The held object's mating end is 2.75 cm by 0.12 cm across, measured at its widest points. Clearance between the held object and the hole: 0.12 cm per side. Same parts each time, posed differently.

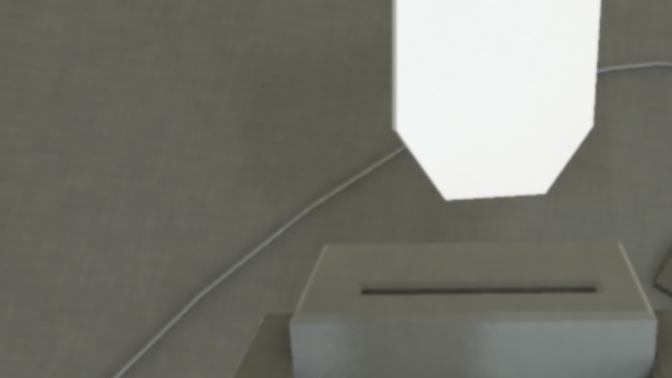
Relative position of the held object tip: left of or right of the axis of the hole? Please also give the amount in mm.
right, 2.2 mm
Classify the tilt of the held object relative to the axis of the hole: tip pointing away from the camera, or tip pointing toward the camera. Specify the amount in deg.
toward, 6.2°
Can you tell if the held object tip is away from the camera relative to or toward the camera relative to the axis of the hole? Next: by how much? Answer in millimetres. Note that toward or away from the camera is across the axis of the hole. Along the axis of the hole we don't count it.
away, 0.1 mm
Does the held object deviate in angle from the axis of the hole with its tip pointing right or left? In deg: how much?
left, 2.0°
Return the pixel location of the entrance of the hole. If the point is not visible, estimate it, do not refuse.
(478,287)

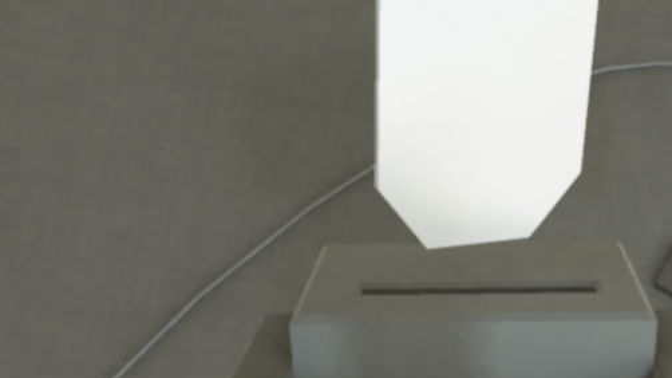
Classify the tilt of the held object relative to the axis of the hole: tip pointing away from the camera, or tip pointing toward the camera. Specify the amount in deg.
away, 2.2°
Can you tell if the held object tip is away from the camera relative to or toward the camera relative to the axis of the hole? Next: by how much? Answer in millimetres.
away, 2.0 mm
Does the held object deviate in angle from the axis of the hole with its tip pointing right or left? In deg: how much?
left, 3.6°
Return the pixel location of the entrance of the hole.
(478,287)

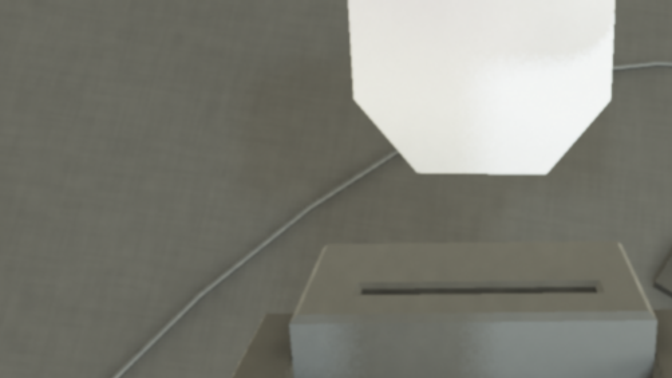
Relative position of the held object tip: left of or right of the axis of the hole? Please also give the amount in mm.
right, 0.5 mm
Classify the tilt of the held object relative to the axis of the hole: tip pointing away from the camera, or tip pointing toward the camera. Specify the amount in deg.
0.0°
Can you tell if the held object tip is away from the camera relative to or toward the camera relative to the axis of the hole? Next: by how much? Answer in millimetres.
toward, 9.0 mm
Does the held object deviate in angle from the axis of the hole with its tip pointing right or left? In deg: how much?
0.0°
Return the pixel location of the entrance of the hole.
(478,287)

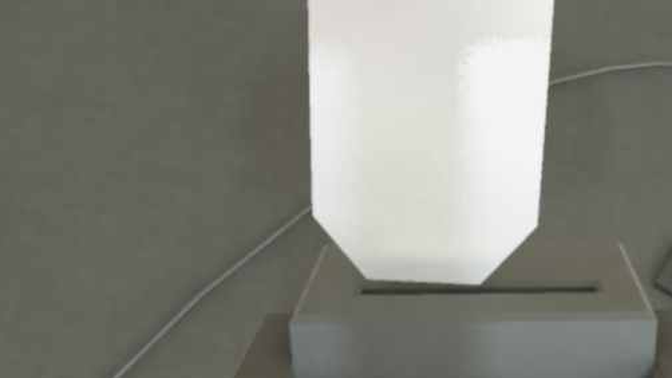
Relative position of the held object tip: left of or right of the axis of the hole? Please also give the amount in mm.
left, 6.9 mm
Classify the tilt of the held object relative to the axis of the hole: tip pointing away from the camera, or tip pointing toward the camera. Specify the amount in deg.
toward, 0.1°
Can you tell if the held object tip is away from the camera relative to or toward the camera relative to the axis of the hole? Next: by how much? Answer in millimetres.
away, 1.3 mm
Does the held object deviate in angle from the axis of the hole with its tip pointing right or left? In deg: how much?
left, 3.2°
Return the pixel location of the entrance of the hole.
(478,287)

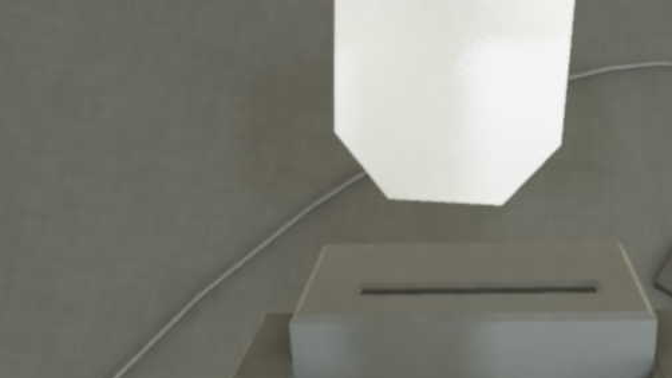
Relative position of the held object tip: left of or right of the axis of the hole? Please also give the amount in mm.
left, 4.0 mm
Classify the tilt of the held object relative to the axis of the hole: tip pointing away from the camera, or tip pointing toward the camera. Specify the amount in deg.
away, 1.7°
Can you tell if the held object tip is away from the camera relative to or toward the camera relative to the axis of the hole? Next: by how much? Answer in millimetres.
away, 5.0 mm
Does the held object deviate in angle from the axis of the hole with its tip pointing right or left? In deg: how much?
left, 3.8°
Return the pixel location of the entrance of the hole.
(478,287)

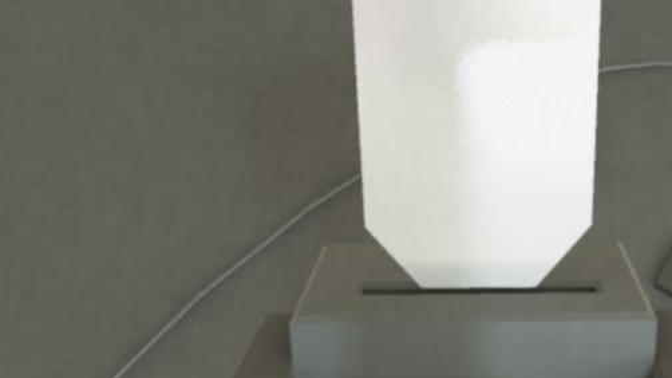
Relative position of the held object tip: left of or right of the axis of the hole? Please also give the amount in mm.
0.0 mm
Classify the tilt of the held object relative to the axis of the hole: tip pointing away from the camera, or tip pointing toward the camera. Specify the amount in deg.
0.0°
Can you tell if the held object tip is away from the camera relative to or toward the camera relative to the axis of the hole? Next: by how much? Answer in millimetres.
0.0 mm
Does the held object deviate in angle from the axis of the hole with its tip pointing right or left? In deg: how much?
0.0°
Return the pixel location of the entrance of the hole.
(478,287)

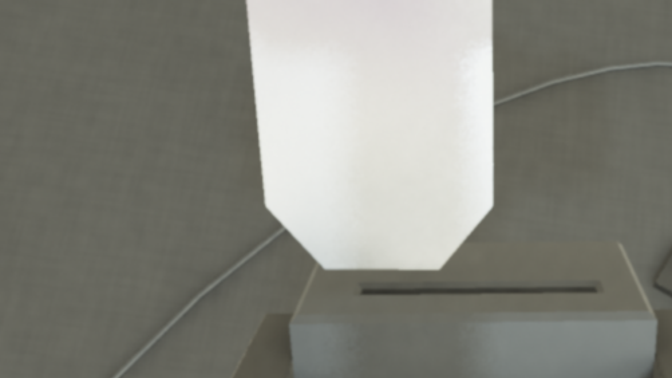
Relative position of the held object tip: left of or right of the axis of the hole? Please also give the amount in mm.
left, 12.0 mm
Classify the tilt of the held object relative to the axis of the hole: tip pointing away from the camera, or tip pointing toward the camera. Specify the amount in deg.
toward, 1.3°
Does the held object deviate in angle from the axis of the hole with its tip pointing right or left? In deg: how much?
0.0°
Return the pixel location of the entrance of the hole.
(478,287)

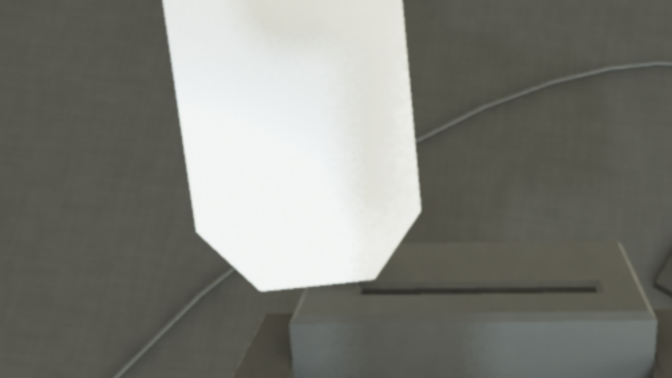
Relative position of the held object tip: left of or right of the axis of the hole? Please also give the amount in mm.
left, 20.2 mm
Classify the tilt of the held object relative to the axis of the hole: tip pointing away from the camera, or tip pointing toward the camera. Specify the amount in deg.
toward, 10.1°
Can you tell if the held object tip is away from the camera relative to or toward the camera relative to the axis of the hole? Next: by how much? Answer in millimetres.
away, 2.2 mm
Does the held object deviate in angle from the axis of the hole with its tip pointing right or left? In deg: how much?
right, 3.0°
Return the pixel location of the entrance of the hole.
(478,287)
